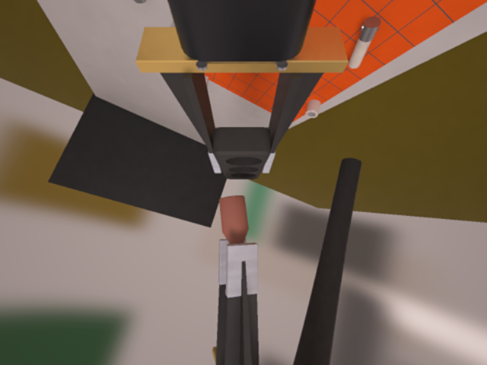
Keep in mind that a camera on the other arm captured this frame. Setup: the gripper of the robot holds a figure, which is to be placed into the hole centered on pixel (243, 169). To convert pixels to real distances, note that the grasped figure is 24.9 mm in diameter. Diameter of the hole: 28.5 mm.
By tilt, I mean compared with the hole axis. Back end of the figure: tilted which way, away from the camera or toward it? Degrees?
Toward the camera, 5°
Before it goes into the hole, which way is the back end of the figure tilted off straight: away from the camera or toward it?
The back end is tilted 5° toward the camera.
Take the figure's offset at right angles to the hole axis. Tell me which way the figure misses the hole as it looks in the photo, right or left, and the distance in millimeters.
Left, 11 millimeters
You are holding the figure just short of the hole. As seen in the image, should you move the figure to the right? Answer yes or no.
Yes
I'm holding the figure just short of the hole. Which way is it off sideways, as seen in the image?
Left.
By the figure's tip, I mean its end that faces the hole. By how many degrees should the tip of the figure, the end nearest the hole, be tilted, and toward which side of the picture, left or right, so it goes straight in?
7° to the right
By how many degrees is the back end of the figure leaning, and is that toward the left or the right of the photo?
7°, toward the right.
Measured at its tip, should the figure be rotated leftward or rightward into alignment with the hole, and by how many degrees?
Rightward, 7°
